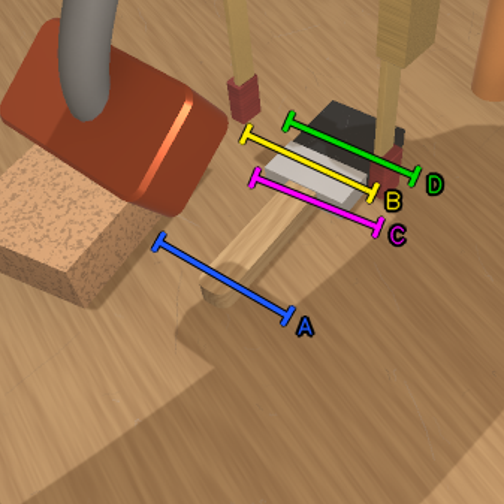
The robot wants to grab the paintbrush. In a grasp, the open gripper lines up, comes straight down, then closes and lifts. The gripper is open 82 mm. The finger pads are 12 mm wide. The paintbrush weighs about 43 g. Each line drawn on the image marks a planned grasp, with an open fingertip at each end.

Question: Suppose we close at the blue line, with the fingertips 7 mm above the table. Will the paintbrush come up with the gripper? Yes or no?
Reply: Yes
